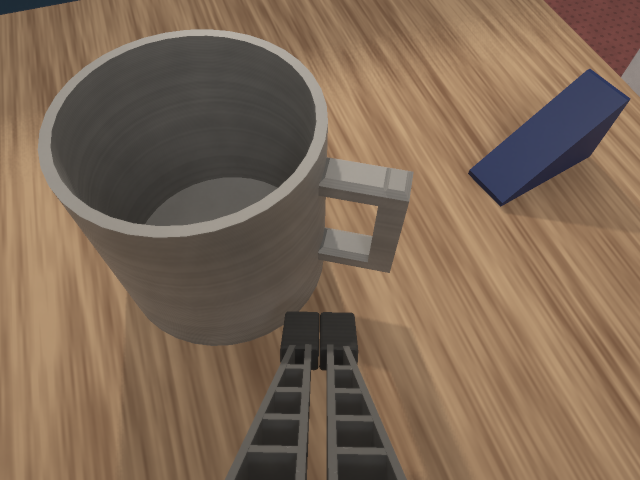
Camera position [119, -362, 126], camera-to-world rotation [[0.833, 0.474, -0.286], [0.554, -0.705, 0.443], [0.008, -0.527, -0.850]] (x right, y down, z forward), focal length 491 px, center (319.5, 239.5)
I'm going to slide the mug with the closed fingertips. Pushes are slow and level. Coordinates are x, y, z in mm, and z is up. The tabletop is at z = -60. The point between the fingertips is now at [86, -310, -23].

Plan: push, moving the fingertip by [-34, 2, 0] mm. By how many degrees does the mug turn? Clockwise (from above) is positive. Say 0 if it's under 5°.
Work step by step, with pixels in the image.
The push goes from [319, 322] to [241, 266].
In the image, it goes mostly left.
The center of mass is at [228, 211]. Projected to the push's height, it's at [226, 205].
The push's line passes below the center of mass.
Pushing left, below the center of mass, turns it clockwise.
Answer: 14

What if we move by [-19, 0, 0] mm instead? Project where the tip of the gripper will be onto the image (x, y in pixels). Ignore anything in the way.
[273, 292]

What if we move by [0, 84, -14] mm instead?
[429, 180]
